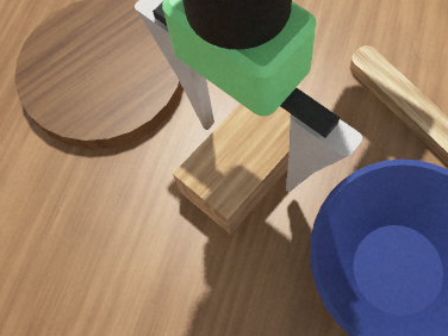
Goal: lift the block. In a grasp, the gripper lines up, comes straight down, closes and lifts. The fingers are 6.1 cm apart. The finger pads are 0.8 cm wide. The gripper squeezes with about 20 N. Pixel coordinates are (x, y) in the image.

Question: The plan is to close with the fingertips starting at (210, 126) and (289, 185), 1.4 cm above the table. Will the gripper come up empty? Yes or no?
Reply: No
